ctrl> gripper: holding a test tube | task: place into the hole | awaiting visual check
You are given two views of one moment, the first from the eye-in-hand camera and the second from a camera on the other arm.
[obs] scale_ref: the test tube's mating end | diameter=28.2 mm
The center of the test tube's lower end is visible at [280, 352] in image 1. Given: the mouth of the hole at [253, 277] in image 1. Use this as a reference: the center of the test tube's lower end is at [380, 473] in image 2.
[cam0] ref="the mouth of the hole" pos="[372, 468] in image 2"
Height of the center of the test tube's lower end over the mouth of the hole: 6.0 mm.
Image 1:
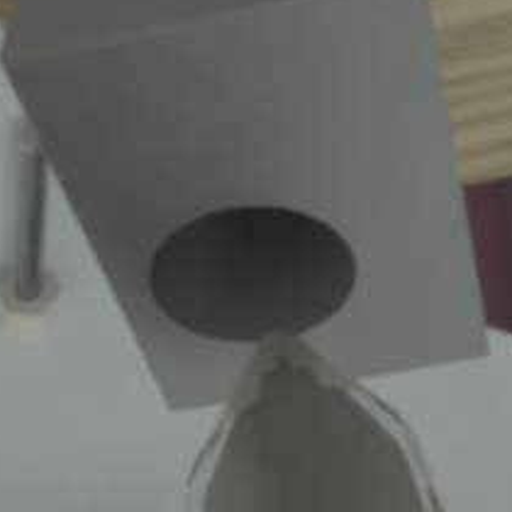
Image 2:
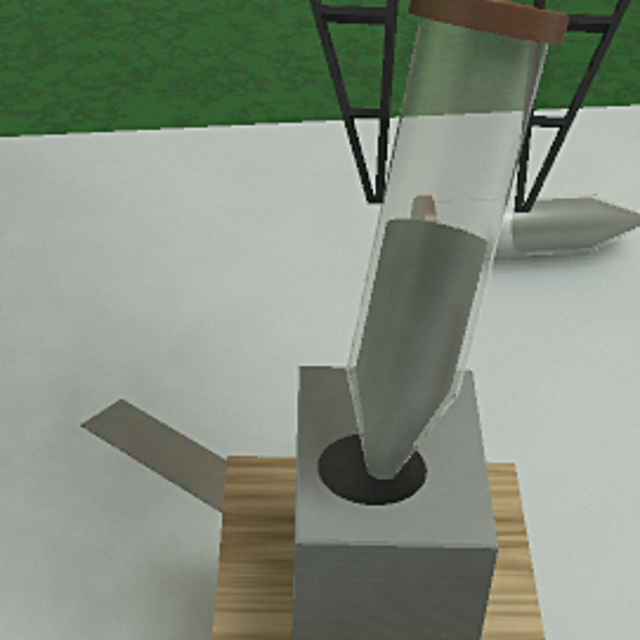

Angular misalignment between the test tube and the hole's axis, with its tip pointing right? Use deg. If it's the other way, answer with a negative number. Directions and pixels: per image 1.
-5

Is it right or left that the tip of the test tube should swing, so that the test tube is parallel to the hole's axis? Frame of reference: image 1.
Right

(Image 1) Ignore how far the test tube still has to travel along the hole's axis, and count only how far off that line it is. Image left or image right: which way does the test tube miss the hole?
Image right

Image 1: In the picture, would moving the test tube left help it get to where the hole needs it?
Yes

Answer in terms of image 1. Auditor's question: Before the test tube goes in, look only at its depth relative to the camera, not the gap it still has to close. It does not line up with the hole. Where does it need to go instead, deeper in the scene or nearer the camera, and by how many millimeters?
Nearer the camera, 8.5 mm

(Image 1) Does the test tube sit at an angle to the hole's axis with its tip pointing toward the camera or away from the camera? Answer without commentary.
Away

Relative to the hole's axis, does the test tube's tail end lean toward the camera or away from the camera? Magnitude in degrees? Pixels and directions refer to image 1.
19 degrees toward
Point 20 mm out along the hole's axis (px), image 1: [256, 414]
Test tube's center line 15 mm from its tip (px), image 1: [295, 430]
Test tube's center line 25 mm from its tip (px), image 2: [402, 381]
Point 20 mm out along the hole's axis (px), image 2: [377, 408]
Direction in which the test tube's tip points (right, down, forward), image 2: [-0.18, 0.87, 0.46]
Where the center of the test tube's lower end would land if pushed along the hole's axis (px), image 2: [379, 491]
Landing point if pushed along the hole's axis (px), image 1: [278, 315]

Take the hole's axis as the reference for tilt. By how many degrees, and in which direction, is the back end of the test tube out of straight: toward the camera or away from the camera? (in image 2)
18°, away from the camera

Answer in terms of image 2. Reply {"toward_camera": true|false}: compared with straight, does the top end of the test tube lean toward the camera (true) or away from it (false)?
{"toward_camera": false}

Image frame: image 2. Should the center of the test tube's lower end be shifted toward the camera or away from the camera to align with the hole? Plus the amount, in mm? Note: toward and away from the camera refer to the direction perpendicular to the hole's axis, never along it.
8.8 mm away

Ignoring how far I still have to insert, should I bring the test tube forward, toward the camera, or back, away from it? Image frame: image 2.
I should bring it back.
